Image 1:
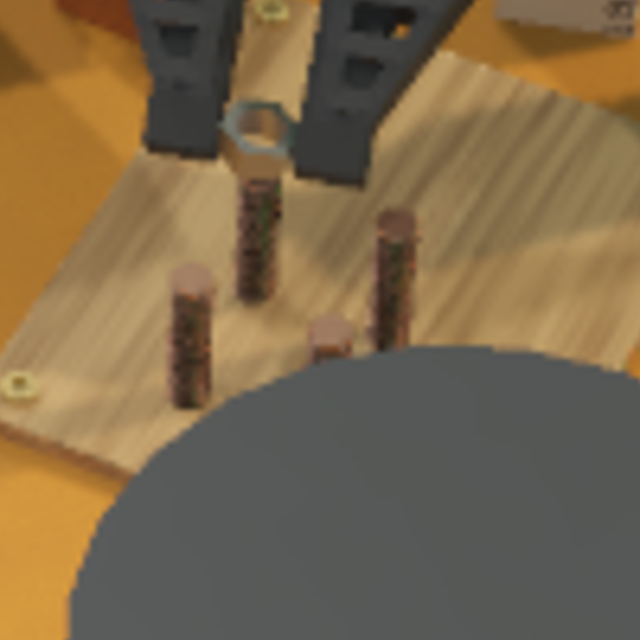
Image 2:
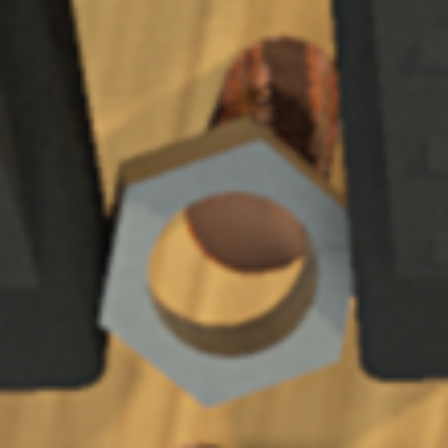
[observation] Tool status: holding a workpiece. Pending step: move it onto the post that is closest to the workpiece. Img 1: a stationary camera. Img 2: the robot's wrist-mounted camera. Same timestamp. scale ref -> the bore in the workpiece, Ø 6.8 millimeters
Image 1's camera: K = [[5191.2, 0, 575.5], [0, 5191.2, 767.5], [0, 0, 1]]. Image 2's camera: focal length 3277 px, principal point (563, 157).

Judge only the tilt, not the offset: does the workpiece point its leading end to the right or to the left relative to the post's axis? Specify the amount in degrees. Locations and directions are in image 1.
Left, 10°
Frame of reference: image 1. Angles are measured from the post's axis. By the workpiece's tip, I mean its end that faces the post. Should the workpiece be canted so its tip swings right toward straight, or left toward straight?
Right
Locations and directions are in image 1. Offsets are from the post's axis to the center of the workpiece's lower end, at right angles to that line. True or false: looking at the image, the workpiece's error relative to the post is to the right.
False
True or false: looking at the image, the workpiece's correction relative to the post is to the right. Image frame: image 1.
True
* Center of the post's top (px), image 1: (260, 172)
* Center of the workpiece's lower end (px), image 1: (253, 153)
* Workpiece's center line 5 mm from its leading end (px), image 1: (261, 127)
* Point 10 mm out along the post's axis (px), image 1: (263, 119)
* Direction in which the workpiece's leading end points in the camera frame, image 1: [-0.25, 0.58, 0.78]
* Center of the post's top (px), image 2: (252, 210)
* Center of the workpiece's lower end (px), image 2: (222, 244)
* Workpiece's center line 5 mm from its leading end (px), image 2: (233, 274)
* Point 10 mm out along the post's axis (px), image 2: (234, 273)
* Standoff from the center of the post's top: 3.8 mm
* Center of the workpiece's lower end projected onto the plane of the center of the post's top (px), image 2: (229, 221)
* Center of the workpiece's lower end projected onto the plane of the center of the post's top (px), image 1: (252, 173)
